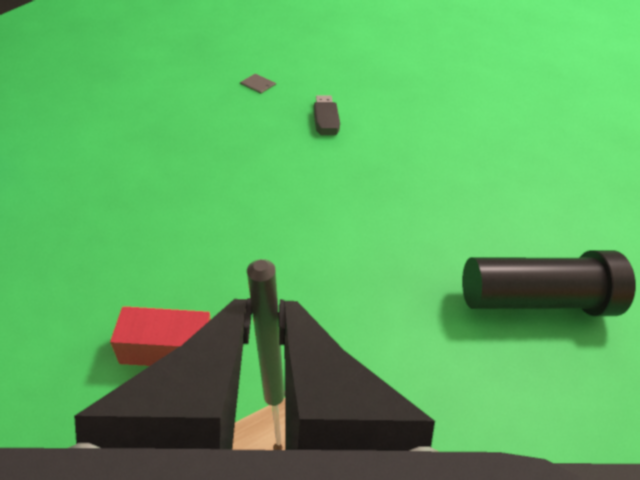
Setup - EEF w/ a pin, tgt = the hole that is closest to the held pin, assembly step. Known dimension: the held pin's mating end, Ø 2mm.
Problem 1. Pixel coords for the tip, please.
(279, 445)
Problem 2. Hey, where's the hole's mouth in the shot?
(277, 447)
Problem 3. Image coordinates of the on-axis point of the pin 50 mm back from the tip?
(271, 371)
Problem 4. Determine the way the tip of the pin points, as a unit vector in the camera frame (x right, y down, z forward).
[-0.01, 0.68, 0.73]
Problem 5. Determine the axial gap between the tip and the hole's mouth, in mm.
2.4 mm
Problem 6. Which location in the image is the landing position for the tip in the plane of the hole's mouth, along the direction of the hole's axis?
(278, 448)
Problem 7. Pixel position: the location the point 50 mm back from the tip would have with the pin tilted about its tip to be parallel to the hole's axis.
(282, 371)
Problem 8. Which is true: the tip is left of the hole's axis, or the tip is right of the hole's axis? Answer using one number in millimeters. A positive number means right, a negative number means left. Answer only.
0.4
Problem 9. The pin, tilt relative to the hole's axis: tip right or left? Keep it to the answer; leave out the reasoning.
right
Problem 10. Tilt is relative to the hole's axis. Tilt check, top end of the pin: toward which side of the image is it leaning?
Left
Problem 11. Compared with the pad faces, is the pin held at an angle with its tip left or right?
right
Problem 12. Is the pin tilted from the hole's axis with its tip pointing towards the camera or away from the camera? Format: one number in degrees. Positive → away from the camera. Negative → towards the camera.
0
